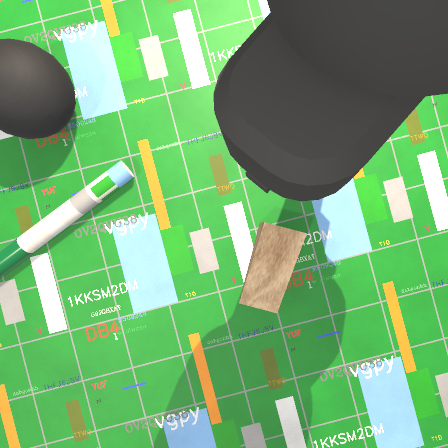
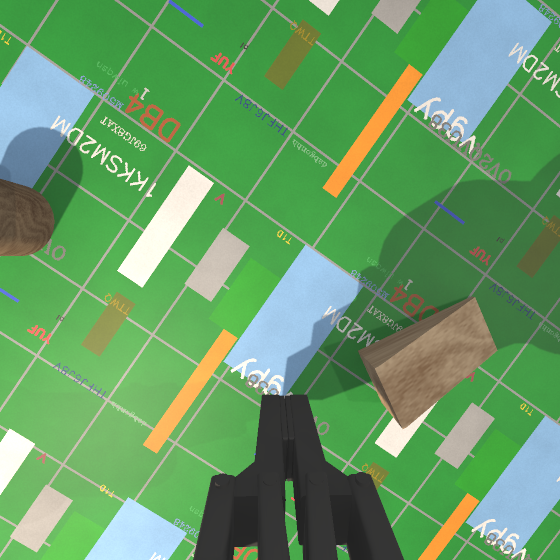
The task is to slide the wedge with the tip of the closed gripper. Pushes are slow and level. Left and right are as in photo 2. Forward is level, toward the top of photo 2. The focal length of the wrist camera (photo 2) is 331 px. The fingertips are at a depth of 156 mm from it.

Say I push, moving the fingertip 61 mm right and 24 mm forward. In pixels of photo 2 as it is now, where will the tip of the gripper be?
[412, 361]

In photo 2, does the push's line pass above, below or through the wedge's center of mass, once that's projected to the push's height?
Above it

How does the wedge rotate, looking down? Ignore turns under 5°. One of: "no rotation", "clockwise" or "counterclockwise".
clockwise
